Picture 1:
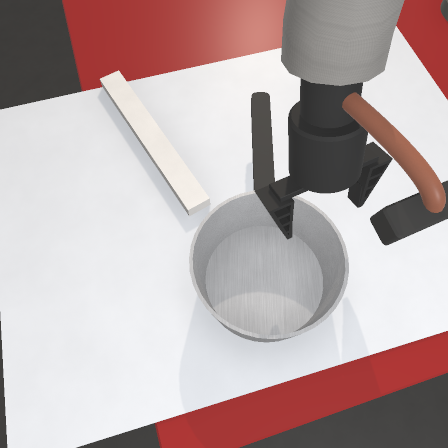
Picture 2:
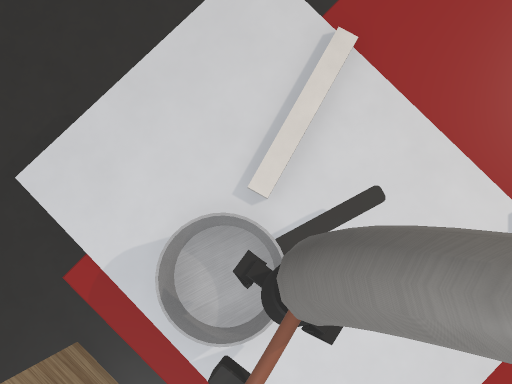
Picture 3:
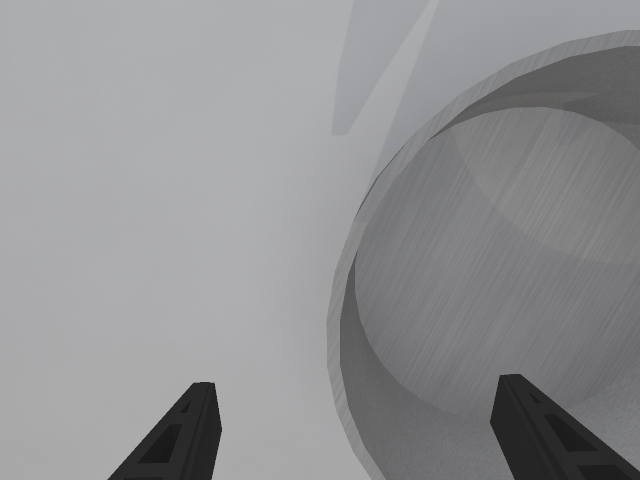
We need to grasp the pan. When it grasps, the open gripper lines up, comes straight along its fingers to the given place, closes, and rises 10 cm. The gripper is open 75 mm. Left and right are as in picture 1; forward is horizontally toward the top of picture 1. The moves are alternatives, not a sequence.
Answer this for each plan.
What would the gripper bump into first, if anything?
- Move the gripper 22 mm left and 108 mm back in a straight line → The pan
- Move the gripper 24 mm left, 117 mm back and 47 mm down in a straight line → The pan
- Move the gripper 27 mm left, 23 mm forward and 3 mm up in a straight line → Nothing
